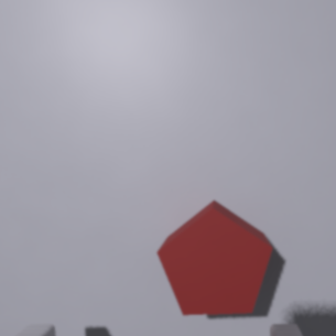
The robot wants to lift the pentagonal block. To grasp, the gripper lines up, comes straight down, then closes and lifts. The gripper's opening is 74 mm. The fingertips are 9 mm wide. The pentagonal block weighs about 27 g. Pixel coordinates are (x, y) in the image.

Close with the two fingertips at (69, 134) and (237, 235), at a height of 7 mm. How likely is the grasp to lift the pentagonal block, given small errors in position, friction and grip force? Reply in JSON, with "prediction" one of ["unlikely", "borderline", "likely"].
{"prediction": "unlikely"}
